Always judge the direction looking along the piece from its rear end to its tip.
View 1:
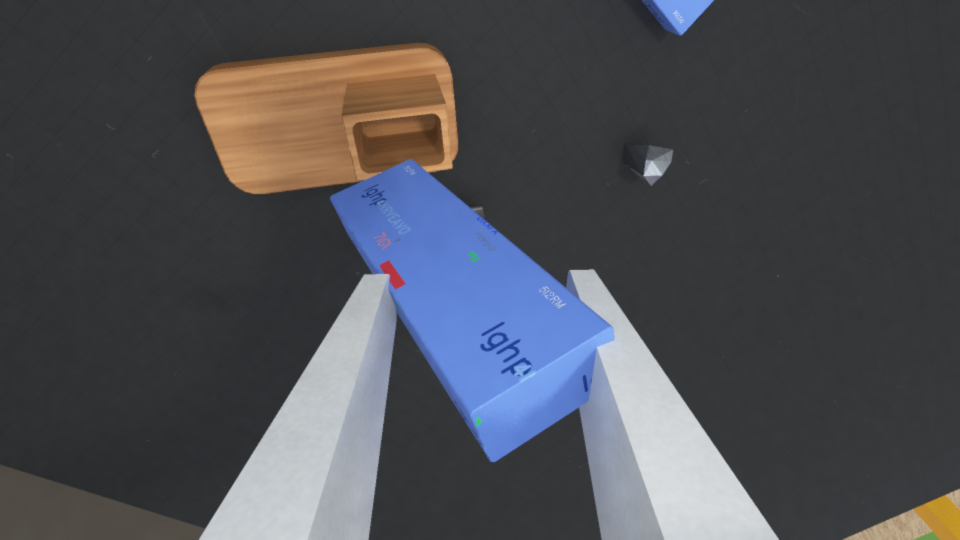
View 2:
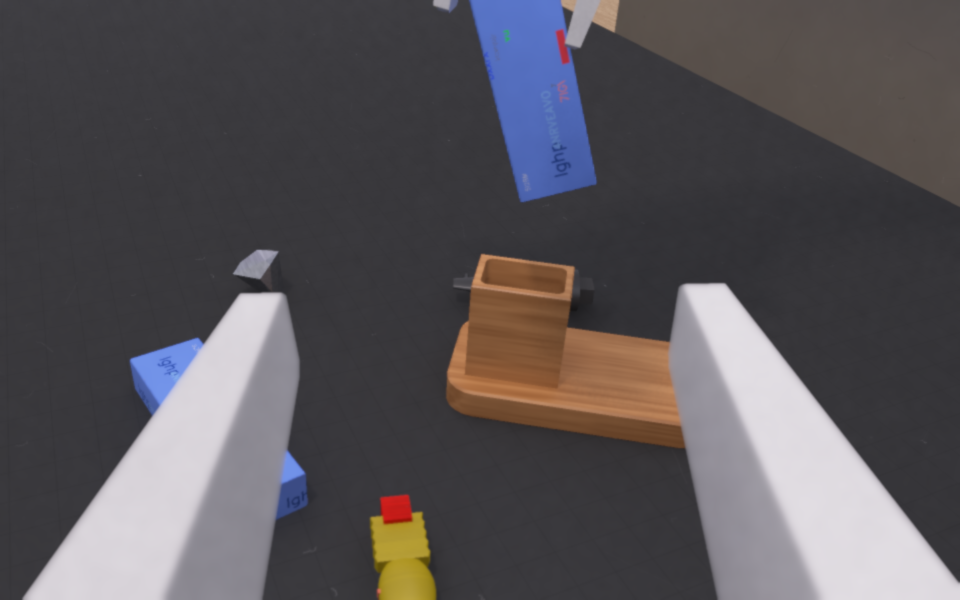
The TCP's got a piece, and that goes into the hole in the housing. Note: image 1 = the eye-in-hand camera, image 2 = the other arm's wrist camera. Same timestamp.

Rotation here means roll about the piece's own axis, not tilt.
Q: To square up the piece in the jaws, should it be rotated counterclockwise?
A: no

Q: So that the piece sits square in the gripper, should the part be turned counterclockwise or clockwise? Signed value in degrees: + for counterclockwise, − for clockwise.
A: -14
